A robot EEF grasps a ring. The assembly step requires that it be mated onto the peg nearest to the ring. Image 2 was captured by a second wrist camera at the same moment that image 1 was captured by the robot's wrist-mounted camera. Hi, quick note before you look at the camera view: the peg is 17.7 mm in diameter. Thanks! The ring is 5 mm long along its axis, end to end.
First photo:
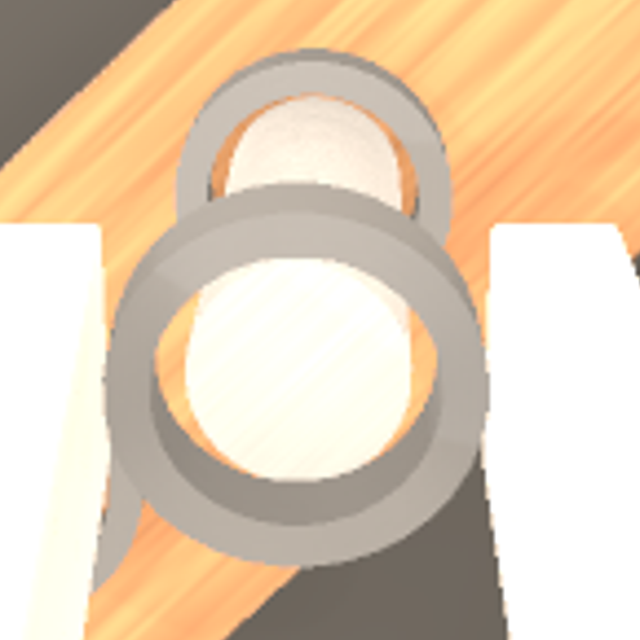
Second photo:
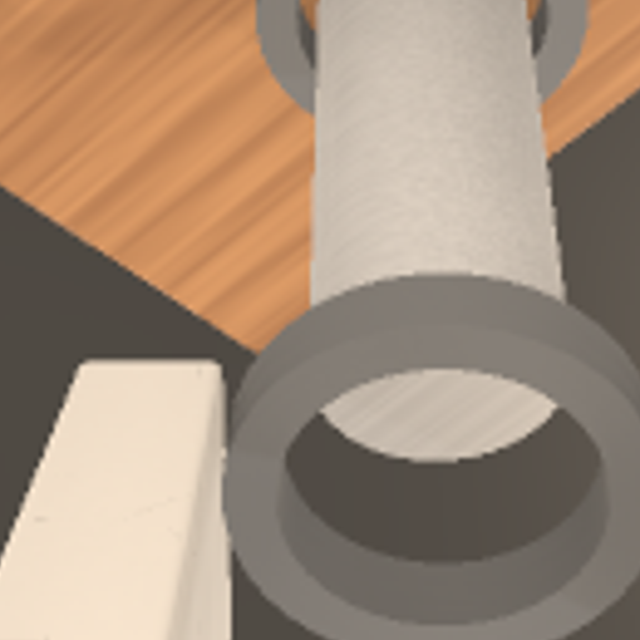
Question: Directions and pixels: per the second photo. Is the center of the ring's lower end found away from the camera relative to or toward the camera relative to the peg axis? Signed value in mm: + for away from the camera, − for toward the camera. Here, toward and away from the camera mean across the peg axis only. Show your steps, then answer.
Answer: The second photo: leading end at (443, 442), peg at (440, 369)
The first photo: leading end at (296, 353), peg at (298, 373)
Let g be the gap along the axis, d the offset away from the second photo's camera, and s the offset to the right in the second photo
s ≈ -0.1 mm
In the second photo it looks 4.6 mm out along the axis: 0.74 g + 0.68 d = 4.6
In the first photo it looks -1.4 mm out along the axis: 0.43 g - 0.9 d + 0.11 s = -1.4
Solving: g = 3.3 mm, d = 3.1 mm
Final answer: 3.1
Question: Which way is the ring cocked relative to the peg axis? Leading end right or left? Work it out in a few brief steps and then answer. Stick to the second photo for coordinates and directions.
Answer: Leading end at (443, 442)
10 mm back along its center line: (443, 561)
If it were straight, that would be at (449, 574)
The difference has a component of 6.0 px left
At about 16.33 px/mm, that's 6.0 / 16.33 = 0.4 mm
Its rear end leans asin(0.4 / 10) = 2° that way, so its leading end points right
Final answer: right
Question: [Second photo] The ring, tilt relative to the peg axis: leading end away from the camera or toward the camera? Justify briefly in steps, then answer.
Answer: If it were straight, the ring would be seen about 50° from end-on
It's seen about 43° from end-on
Its rear end leans 50 - 43 = 7° toward the camera, so its leading end points away from the camera
Final answer: away
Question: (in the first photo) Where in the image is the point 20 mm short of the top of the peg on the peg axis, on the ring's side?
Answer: (286, 514)
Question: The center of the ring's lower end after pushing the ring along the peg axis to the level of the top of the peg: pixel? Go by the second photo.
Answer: (441, 402)
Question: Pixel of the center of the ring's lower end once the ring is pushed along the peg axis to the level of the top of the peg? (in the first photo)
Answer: (297, 334)
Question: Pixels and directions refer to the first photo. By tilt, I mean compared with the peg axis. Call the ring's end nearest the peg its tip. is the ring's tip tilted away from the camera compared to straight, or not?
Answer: no
